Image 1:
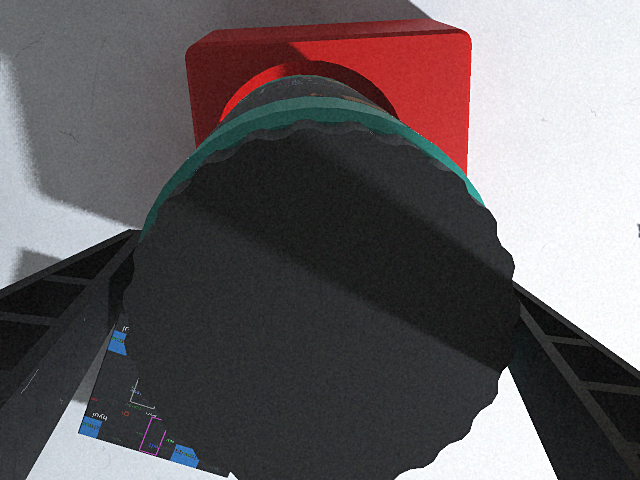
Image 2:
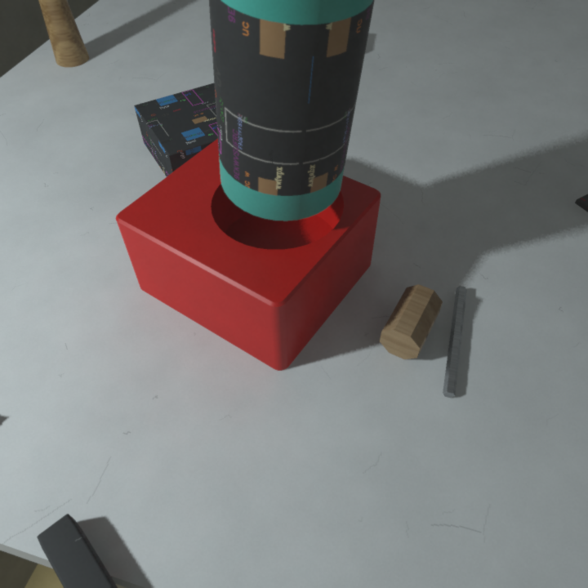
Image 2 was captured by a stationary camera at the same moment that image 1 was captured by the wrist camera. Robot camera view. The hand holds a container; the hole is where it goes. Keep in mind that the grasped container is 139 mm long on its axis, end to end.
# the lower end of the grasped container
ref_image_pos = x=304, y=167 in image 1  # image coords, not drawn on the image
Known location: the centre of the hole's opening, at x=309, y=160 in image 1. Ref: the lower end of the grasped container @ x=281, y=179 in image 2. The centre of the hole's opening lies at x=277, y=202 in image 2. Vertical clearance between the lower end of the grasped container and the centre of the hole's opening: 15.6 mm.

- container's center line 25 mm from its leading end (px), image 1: x=306, y=181
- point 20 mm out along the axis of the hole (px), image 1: x=310, y=175
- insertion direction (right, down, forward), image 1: [-0.03, -0.38, 0.93]
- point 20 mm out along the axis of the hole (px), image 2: x=276, y=173
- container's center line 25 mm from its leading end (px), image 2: x=283, y=141
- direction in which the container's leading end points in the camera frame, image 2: [-0.08, 0.58, 0.81]
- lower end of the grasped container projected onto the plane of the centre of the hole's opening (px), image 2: x=282, y=201
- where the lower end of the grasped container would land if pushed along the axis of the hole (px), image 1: x=304, y=156
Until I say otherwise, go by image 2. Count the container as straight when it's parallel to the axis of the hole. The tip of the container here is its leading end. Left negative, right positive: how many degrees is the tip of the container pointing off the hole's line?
-4°
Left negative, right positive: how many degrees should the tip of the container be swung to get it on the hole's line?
4°
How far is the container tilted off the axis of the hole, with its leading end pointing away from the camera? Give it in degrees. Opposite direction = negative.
4
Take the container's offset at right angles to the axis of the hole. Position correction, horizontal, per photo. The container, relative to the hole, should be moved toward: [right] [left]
Left
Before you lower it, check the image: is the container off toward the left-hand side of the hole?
No
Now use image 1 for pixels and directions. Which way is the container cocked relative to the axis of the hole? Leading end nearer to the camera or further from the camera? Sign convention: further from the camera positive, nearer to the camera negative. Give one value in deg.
6
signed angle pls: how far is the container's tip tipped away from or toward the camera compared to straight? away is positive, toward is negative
+6°
